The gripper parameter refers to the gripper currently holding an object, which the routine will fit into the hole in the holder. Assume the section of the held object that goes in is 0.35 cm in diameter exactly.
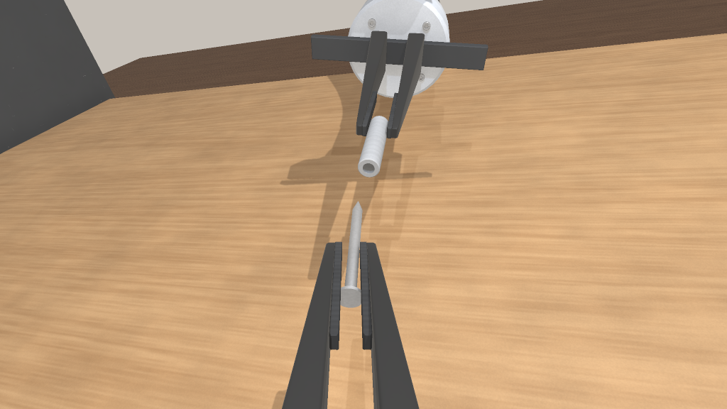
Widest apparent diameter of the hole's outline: 12 px
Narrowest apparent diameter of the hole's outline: 10 px
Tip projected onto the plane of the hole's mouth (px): (364, 177)

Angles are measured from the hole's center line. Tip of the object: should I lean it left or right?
Right.
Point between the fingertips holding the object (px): (350, 248)
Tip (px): (358, 202)
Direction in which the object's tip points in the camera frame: [0.05, -0.58, 0.81]
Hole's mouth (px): (368, 168)
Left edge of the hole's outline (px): (362, 167)
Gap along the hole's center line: 16.1 mm
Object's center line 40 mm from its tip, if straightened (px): (336, 286)
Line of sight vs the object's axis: 35.5 degrees

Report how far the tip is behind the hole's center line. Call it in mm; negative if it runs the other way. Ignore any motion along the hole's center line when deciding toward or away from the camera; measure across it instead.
4.5
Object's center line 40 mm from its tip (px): (350, 284)
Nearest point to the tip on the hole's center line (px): (362, 192)
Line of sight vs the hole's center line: 33.6 degrees

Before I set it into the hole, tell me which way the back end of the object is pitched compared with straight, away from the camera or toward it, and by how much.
Toward the camera by 3.3°
